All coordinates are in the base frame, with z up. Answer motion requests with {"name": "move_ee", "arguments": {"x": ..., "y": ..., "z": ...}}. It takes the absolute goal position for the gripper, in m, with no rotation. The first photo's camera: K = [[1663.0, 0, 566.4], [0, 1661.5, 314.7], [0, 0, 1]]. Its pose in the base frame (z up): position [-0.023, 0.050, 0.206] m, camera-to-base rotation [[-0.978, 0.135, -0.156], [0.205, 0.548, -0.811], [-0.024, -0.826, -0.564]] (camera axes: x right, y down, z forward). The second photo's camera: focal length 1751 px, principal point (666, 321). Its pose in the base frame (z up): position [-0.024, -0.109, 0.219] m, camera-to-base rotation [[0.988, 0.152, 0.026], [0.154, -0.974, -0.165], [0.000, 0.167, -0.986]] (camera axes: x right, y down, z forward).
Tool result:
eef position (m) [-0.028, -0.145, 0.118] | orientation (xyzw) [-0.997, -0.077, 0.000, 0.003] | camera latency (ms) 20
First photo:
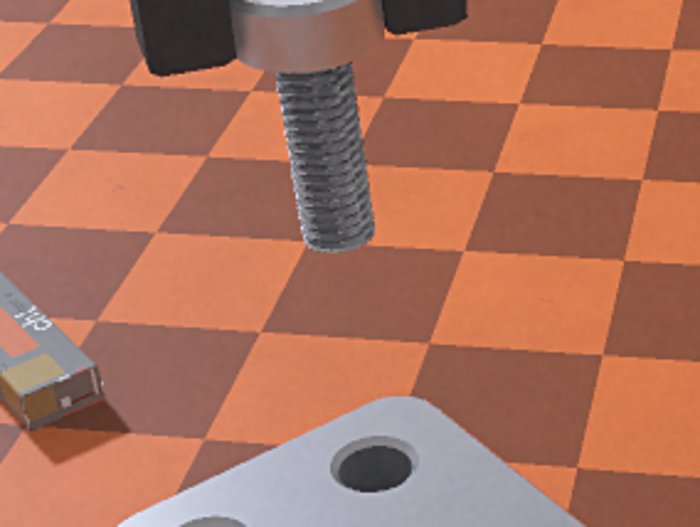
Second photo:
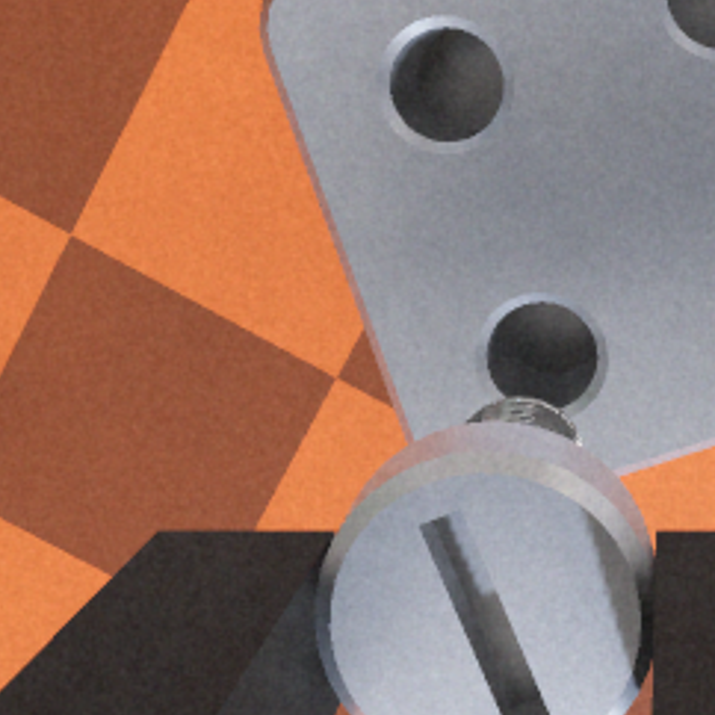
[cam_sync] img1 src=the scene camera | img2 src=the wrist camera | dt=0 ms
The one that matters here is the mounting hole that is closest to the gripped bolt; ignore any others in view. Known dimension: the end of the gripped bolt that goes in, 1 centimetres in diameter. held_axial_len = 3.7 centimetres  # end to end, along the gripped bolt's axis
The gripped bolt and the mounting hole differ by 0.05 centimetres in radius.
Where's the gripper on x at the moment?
-0.028 m
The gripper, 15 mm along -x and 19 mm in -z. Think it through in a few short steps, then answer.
Now at [-0.028, -0.145, 0.118]
Move by [-0.015, 0.000, -0.019]
x: -0.028 - 0.015 = -0.043
y: -0.145 + 0.000 = -0.145
z: 0.118 - 0.019 = 0.099
So: {"name": "move_ee", "arguments": {"x": -0.043, "y": -0.145, "z": 0.099}}
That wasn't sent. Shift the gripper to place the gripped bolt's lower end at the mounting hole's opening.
{"name": "move_ee", "arguments": {"x": -0.029, "y": -0.145, "z": 0.078}}
